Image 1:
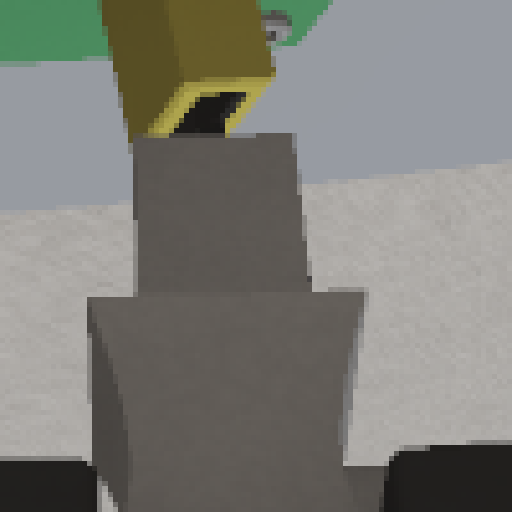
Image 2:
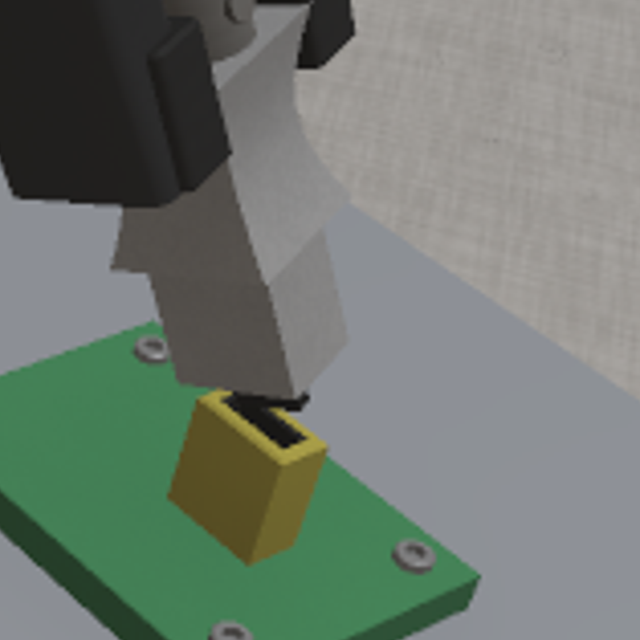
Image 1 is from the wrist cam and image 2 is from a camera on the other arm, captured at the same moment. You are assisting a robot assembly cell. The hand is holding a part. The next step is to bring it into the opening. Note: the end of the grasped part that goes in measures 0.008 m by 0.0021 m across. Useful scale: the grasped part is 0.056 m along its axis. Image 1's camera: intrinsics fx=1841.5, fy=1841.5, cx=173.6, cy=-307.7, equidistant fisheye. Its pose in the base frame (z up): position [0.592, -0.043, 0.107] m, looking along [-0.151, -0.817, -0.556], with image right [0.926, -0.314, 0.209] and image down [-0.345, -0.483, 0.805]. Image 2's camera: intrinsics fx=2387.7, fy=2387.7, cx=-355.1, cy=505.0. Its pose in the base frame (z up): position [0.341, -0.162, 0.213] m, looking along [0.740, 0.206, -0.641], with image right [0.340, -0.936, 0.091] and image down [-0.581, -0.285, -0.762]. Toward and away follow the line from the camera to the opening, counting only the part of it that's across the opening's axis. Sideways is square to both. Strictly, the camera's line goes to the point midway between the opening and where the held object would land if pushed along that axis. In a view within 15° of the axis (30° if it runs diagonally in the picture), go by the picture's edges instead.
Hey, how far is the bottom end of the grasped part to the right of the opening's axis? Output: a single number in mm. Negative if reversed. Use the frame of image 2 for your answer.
0.4
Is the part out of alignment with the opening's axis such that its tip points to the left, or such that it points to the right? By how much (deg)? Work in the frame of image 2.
right, 26°
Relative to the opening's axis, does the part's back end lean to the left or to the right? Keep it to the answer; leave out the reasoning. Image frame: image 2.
left
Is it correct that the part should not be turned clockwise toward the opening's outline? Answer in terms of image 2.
No
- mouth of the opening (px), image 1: [203, 120]
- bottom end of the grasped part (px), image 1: [208, 155]
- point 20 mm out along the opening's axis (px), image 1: [264, 374]
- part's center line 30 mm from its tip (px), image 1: [230, 488]
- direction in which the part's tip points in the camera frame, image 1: [-0.03, -0.52, 0.86]
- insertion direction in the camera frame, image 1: [-0.21, -0.80, 0.56]
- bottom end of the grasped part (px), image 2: [272, 403]
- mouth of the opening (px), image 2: [263, 419]
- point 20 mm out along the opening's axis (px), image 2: [312, 267]
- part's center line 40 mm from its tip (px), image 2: [190, 74]
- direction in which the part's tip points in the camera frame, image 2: [0.34, 0.80, 0.50]
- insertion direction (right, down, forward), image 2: [-0.09, 0.76, 0.64]
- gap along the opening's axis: 2.6 mm
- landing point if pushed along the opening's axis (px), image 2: [266, 421]
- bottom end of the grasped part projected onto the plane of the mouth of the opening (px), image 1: [200, 123]
